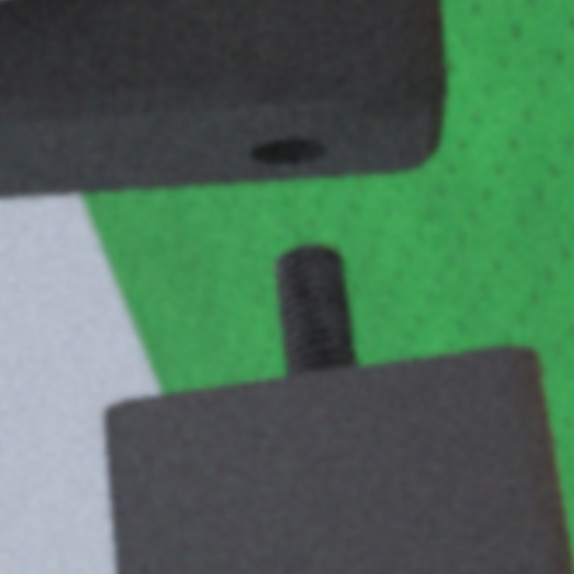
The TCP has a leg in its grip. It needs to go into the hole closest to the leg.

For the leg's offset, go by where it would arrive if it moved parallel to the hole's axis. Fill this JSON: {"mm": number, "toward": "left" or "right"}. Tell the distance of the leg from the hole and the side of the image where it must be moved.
{"mm": 1, "toward": "left"}
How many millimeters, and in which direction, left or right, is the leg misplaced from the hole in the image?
1 mm, right
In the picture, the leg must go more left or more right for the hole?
More left
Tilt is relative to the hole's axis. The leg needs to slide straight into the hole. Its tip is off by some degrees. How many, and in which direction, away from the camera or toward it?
16 degrees, away from the camera.
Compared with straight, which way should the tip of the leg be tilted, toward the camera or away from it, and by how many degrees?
Toward the camera, 16°
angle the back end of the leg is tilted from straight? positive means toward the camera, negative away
+16°
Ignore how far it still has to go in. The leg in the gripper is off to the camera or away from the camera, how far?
To the camera, 4 mm.
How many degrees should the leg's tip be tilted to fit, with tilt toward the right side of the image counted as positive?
3°
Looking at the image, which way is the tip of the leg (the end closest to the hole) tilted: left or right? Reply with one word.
left
